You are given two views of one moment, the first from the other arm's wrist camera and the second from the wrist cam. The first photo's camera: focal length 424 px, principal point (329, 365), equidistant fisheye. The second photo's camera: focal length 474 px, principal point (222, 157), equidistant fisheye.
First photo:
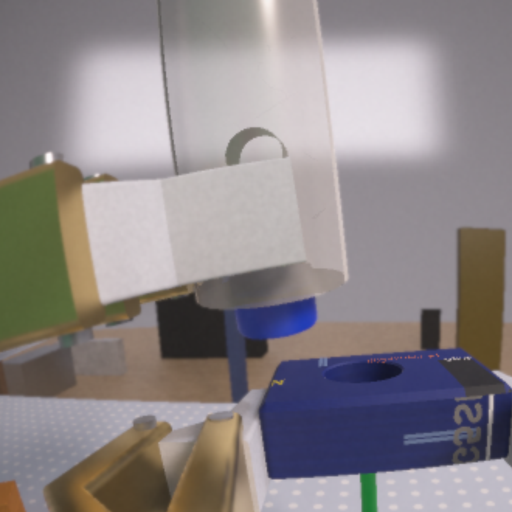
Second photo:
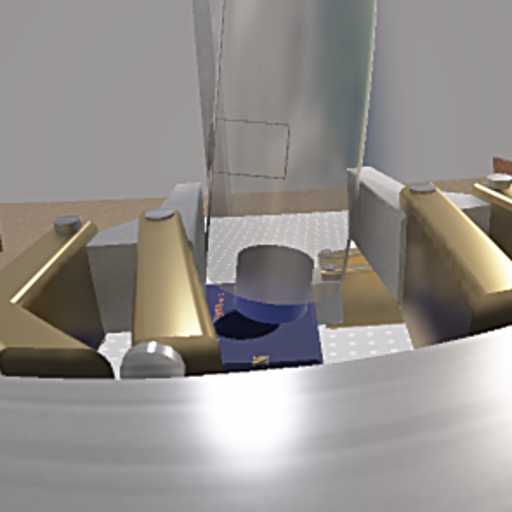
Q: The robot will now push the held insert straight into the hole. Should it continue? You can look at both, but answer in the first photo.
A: Not yet. Tilt the held insert's back end 2° to the right and 9° away from the viewer, pivoting on its leading end. Move the held insert 17.4 mm to the right and 7.0 mm away from the viewer. Then guide it straight in.
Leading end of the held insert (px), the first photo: (278, 325)
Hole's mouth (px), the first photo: (362, 370)
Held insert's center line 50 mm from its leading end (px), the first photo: (244, 78)
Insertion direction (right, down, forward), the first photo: [0.08, 0.96, 0.26]
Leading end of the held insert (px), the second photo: (270, 305)
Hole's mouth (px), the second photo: (246, 322)
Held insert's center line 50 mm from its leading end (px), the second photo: (294, 74)
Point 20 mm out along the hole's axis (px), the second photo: (240, 252)
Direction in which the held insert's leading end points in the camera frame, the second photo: [-0.07, 0.98, 0.18]
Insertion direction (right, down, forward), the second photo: [0.09, 0.99, 0.13]
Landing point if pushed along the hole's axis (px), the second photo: (273, 355)
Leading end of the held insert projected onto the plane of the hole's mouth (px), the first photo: (284, 385)

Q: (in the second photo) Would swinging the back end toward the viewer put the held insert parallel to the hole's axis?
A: No

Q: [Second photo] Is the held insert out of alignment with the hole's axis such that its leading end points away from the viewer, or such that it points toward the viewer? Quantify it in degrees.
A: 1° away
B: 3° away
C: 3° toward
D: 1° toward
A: B
